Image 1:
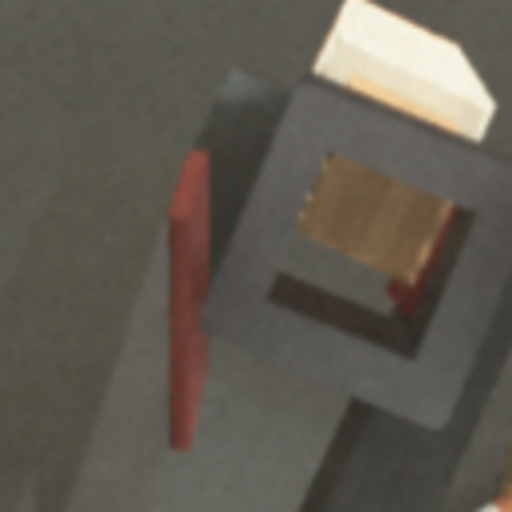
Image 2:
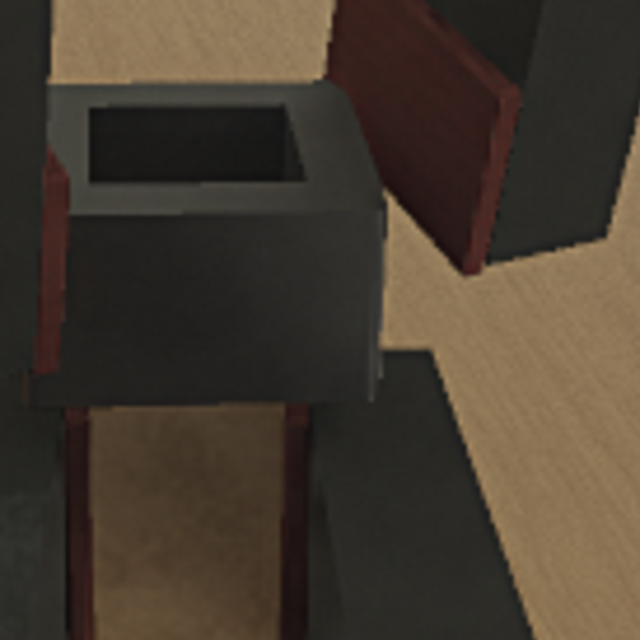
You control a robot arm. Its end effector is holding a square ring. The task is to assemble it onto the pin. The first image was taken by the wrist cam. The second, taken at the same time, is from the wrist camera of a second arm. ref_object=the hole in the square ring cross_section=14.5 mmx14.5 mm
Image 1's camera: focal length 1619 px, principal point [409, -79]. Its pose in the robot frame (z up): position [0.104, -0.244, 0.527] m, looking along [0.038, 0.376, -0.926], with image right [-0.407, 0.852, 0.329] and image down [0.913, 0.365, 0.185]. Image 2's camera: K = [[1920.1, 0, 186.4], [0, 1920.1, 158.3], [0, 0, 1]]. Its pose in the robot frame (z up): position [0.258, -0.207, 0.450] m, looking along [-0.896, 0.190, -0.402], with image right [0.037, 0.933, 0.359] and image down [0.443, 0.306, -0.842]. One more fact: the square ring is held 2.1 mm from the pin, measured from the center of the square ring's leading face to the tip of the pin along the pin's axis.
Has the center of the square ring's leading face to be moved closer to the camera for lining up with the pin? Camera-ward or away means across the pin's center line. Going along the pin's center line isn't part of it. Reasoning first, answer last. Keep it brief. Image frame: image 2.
Leading end at [191, 324], pin at [186, 329]
Gap along the axis ≈ 2.1 mm
Pushed straight on, it lands at [191, 349]
Its miss has a component of 20.0 px closer to the camera
Scale that way ≈ 6.62 px/mm
Offset = 20.0 / 6.62 = 3.0 mm
=> No
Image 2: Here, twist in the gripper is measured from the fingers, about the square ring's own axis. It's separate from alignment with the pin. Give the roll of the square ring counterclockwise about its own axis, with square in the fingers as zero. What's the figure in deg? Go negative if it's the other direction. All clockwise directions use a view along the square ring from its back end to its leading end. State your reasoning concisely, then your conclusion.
Across its leading end, its midline runs from [24, 327] to [356, 320]
Square in the fingers, that would run from [35, 357] to [337, 293]
So it's rolled about 22° clockwise
=> -22
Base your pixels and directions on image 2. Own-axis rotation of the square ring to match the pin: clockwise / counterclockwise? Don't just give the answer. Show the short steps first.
Across its leading end, its midline runs from [24, 327] to [356, 320]
Matched to the pin, that would run from [24, 323] to [357, 325]
So it's rolled about 3° counterclockwise
=> Clockwise
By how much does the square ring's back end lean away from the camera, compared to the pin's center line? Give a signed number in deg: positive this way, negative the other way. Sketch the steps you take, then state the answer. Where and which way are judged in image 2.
Leading end at [191, 324]
10 mm back along its center line: [192, 198]
If it were straight, that would be at [191, 199]
The difference has a component of 1.3 px farther from the camera
At about 5.98 px/mm, that's 1.3 / 5.98 = 0.2 mm
Its back end leans asin(0.2 / 10) = 1° that way, so its leading end points closer to the camera
=> 1
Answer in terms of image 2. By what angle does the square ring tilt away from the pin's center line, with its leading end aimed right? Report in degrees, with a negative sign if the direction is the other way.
0
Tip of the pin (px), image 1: [380, 195]
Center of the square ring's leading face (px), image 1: [369, 228]
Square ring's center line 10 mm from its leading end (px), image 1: [371, 247]
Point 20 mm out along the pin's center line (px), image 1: [381, 234]
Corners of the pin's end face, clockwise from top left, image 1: [352, 113], [462, 167], [408, 277], [297, 224]
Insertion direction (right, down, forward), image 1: [-0.02, 0.00, 1.00]
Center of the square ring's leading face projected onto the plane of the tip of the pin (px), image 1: [369, 224]
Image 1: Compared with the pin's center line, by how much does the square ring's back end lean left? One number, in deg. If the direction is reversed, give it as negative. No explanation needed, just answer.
-1
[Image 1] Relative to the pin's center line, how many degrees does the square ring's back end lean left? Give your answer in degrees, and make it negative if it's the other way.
-1
